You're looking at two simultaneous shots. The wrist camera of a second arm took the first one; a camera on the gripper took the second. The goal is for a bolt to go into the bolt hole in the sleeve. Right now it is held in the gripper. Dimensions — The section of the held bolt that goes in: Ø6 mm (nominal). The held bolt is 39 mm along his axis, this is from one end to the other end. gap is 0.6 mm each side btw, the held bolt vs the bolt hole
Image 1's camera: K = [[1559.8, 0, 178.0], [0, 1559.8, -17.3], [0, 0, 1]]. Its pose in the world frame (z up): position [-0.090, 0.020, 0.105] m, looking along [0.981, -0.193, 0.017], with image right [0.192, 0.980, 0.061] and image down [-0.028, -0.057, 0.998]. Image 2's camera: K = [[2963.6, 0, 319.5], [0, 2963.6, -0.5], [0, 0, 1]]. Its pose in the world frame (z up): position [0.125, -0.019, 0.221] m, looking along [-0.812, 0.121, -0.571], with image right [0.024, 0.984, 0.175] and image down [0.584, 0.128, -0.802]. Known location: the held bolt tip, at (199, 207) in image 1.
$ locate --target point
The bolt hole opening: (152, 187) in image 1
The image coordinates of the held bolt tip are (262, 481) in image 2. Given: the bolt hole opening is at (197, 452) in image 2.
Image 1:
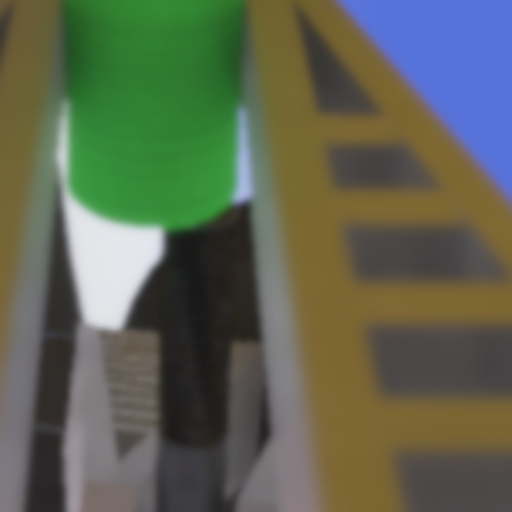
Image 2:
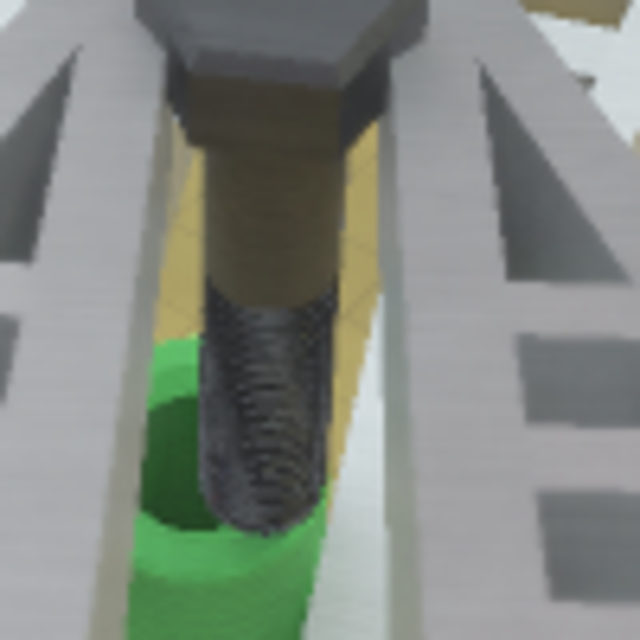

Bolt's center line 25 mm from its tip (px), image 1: (190, 482)
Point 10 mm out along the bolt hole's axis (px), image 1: (151, 301)
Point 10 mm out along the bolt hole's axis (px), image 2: (197, 355)
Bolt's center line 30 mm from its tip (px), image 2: (276, 108)
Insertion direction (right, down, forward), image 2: [-0.03, 0.56, 0.83]
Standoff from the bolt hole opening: 3 mm
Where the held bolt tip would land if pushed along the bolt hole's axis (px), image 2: (261, 508)
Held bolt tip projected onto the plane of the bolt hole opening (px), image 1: (200, 173)

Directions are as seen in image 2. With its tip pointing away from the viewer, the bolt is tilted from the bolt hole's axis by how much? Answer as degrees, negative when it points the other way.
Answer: -3

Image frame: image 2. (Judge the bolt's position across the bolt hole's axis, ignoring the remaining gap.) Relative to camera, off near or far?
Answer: Near

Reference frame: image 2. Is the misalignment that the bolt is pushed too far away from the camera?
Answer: No
